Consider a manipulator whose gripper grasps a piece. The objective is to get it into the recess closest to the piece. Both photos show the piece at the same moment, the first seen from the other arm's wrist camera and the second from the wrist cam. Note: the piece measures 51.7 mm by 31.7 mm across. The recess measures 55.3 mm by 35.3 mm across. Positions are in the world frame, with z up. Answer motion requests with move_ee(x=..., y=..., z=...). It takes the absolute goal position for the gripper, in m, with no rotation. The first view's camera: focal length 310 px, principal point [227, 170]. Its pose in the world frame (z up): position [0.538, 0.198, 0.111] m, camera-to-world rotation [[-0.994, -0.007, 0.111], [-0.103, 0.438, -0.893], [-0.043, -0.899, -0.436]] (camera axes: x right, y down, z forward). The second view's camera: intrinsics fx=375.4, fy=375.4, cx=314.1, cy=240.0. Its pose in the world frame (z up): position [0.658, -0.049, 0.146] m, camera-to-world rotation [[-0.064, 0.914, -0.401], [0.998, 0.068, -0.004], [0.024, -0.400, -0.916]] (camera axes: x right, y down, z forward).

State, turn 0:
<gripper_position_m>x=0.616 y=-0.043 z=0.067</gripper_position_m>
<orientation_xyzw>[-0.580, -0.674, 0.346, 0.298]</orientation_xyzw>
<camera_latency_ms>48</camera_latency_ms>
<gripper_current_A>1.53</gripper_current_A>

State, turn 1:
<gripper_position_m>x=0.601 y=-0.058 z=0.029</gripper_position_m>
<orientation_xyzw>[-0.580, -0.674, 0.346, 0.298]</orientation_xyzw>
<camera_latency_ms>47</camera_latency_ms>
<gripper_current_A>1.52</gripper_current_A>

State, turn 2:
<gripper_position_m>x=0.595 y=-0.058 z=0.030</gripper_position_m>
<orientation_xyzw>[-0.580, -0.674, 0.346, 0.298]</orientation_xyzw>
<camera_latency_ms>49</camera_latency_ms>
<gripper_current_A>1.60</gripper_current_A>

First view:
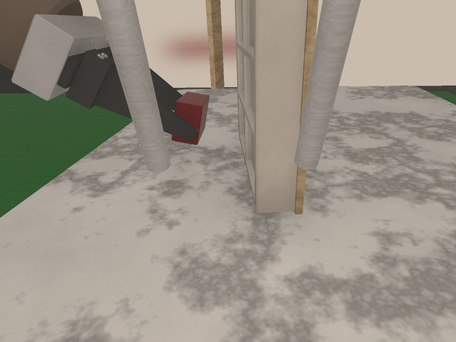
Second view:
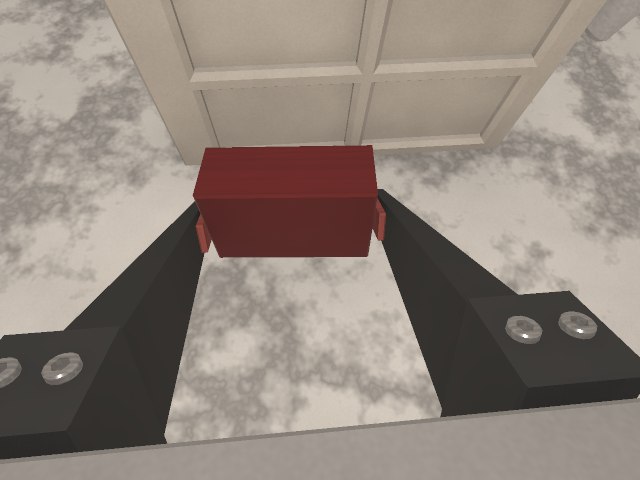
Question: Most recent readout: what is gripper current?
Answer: 1.60 A

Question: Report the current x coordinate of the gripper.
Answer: 0.595

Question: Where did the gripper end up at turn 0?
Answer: x=0.616 y=-0.043 z=0.067
